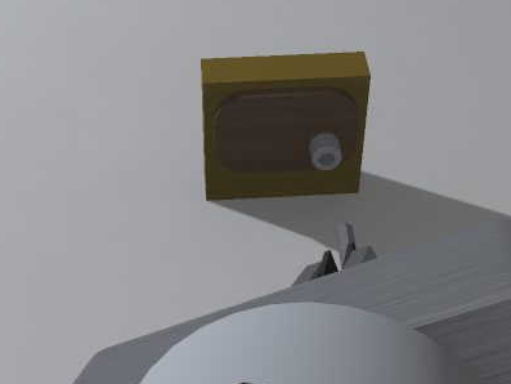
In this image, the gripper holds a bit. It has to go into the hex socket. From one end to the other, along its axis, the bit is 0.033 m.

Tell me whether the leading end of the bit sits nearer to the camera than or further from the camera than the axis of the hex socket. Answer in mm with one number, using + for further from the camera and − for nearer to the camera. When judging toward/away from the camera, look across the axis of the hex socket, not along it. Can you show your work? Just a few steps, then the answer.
Tip at (343, 228), hex socket at (327, 159)
Gap along the axis ≈ 29.1 mm
Pushed straight in, it lands at (330, 161)
Its miss has a component of 2.4 px further from the camera
Scale that way ≈ 2.53 px/mm
Offset = 2.4 / 2.53 = 0.9 mm
Final answer: 0.9
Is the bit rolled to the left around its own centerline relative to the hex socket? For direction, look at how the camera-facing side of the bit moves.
Yes
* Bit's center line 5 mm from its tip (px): (345, 240)
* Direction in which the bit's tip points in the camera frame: [-0.03, -0.70, 0.71]
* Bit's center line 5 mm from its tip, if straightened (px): (346, 240)
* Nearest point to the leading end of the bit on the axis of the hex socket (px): (340, 226)
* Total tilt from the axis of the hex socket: 2 degrees
